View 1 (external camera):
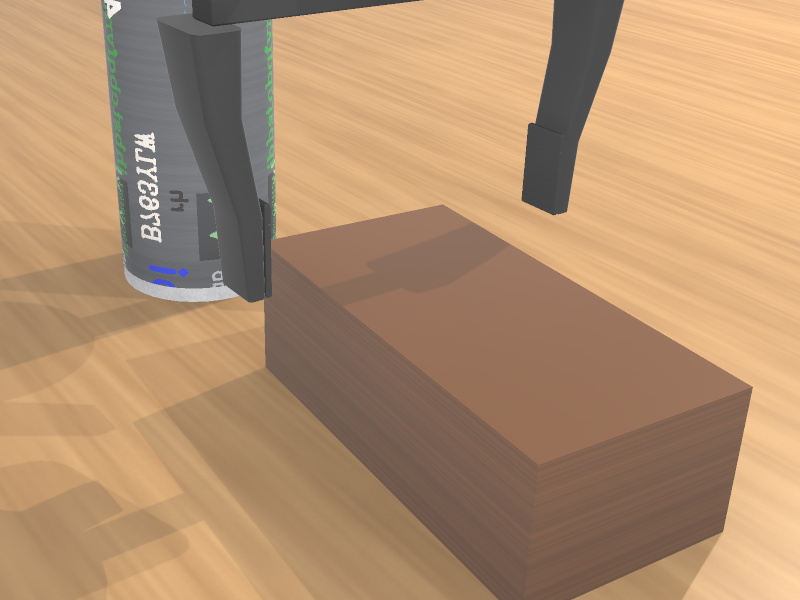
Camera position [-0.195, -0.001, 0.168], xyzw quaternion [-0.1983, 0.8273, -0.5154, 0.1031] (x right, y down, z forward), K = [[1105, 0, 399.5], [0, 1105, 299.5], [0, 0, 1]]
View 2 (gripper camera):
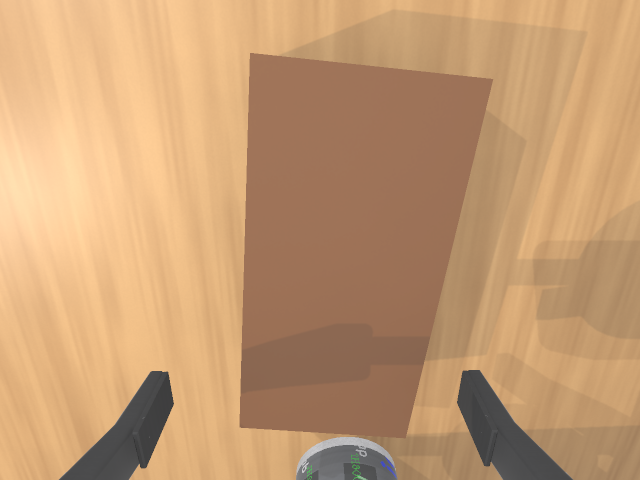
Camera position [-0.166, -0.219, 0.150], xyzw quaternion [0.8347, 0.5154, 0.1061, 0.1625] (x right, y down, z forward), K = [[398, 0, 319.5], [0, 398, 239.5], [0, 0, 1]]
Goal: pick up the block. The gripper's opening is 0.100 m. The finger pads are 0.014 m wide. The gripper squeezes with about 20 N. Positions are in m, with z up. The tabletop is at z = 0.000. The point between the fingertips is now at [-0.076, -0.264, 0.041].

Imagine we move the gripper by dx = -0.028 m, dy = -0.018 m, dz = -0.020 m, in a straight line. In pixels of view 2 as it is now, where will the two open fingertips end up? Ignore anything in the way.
[107, 313] and [373, 313]

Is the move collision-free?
No.
